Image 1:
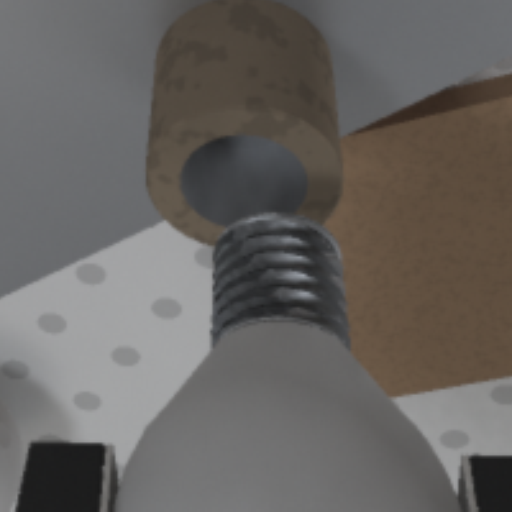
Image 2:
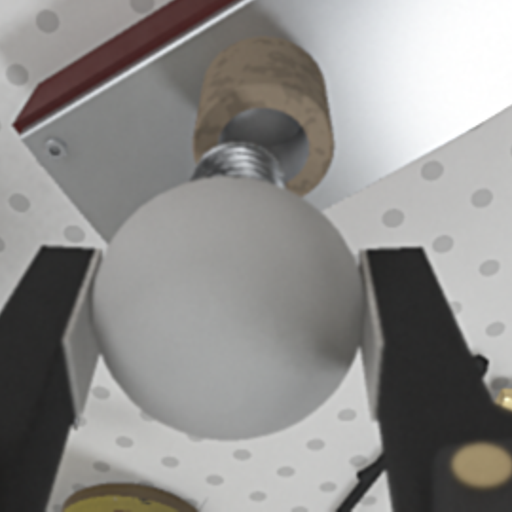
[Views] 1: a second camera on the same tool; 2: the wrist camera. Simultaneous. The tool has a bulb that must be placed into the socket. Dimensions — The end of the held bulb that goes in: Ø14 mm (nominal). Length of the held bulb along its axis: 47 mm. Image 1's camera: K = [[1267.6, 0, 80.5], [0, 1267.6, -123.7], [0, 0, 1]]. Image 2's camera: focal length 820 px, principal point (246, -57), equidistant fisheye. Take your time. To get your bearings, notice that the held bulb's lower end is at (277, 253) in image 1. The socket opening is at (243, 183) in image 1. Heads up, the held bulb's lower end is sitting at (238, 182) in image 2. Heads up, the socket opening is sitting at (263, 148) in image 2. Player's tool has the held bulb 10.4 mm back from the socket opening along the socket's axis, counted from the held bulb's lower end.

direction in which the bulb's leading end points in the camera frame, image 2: [0.03, -0.18, 0.98]
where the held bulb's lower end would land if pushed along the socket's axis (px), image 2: (241, 148)
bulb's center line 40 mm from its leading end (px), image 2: (225, 354)
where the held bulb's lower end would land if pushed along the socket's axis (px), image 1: (274, 184)
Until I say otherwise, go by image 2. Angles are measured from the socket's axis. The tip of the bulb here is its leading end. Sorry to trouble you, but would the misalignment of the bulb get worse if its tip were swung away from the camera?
Yes
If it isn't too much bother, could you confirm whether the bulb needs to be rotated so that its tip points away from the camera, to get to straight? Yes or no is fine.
No
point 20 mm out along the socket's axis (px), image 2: (262, 217)
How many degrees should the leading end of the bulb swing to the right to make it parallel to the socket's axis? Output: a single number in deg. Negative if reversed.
0
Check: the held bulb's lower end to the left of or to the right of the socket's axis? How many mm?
left, 4 mm
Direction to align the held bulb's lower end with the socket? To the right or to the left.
right
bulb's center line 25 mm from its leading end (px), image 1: (284, 473)
